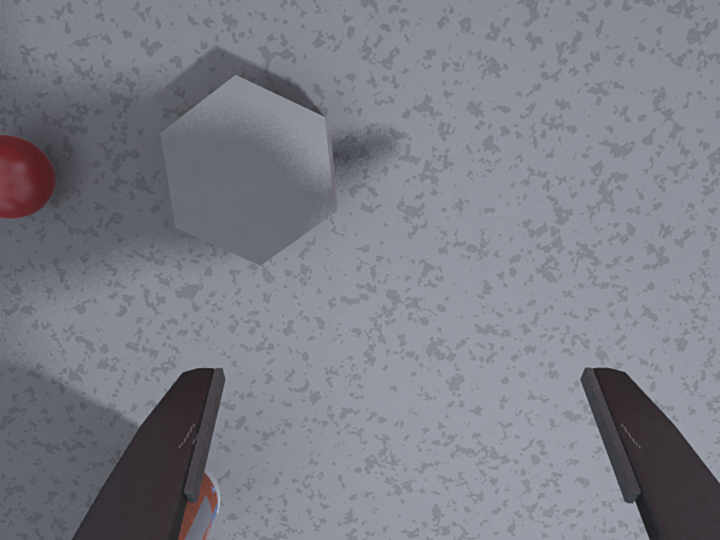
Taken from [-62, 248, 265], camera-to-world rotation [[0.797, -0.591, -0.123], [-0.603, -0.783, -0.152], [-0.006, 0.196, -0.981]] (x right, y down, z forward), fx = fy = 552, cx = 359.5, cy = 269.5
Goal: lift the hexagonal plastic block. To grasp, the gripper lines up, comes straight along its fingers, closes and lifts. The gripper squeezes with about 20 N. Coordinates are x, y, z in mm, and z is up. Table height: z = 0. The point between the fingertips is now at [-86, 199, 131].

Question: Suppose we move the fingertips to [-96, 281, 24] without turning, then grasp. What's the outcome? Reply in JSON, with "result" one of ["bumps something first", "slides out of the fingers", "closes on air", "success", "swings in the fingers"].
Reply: {"result": "success"}

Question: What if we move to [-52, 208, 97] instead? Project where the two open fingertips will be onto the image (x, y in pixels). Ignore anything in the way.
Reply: [318, 245] and [619, 245]

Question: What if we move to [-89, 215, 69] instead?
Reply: [231, 281] and [485, 280]

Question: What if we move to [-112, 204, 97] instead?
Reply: [177, 367] and [463, 367]

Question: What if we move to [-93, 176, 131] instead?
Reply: [259, 451] and [606, 452]

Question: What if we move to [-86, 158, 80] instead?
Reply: [332, 406] and [589, 406]

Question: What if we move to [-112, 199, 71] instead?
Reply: [210, 352] and [459, 351]
